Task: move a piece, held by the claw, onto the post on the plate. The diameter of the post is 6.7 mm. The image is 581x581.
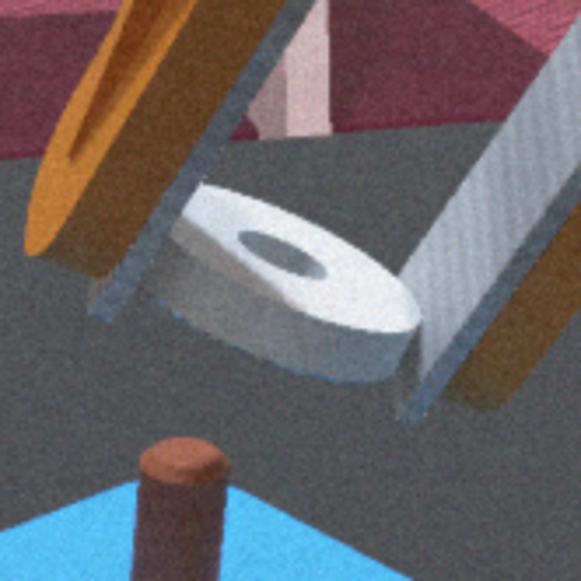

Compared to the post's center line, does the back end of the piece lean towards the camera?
no
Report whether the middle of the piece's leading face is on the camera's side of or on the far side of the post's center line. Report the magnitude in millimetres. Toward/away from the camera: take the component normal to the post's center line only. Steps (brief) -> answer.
Leading end at [257, 307], post at [186, 452]
Gap along the axis ≈ 13.7 mm
Pushed straight on, it lands at [240, 473]
Its miss has a component of 17.7 px towards the camera
Scale that way ≈ 6.28 px/mm
Offset = 17.7 / 6.28 = 2.8 mm
=> camera's side, 2.8 mm
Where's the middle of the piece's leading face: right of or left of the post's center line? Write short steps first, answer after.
Leading end at [257, 307], post at [186, 452]
Gap along the axis ≈ 13.7 mm
Pushed straight on, it lands at [240, 473]
Its miss has a component of 56.6 px right
Scale that way ≈ 13.68 px/mm
Offset = 56.6 / 13.68 = 4.1 mm
=> right
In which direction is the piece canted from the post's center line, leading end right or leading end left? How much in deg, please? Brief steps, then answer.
Leading end at [257, 307]
10 mm back along its center line: [316, 188]
If it were straight, that would be at [269, 181]
The difference has a component of 47.6 px right
At about 14.16 px/mm, that's 47.6 / 14.16 = 3.4 mm
Its back end leans asin(3.4 / 10) = 20° that way, so its leading end points left
=> left, 20°
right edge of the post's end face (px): [219, 454]
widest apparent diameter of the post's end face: 66 px
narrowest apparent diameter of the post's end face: 30 px
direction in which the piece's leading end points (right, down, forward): [-0.46, 0.87, 0.16]
